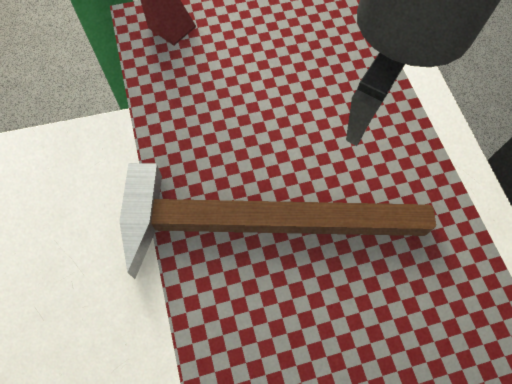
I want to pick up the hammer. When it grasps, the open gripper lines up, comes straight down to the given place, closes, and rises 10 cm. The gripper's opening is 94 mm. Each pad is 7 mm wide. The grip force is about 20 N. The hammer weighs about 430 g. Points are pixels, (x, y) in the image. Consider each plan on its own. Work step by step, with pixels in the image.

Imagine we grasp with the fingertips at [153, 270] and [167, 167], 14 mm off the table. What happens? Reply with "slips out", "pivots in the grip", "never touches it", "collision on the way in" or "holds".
Way in: clear.
The fingers overlap it by 4 mm from their tips.
Width at the pads: 22 mm
Once gripped, the pads press on it head-on.
Weight: about 430 g
Center of mass: [161, 210], 2 mm horizontally from the middle of where it's gripped
The pads can hold that.
Answer: holds

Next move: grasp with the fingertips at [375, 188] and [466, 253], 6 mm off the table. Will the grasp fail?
Way in: clear.
The fingers overlap it by 13 mm from their tips.
They meet a corner or a slope.
That's too steep for friction to hold.
Answer: Yes

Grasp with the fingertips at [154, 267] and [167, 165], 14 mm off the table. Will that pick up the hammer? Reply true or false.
Way in: clear.
The fingers overlap it by 5 mm from their tips.
Width at the pads: 22 mm
Once gripped, the pads press on it head-on.
Weight: about 430 g
Center of mass: [161, 210], 2 mm horizontally from the middle of where it's gripped
The pads can hold that.
Answer: true
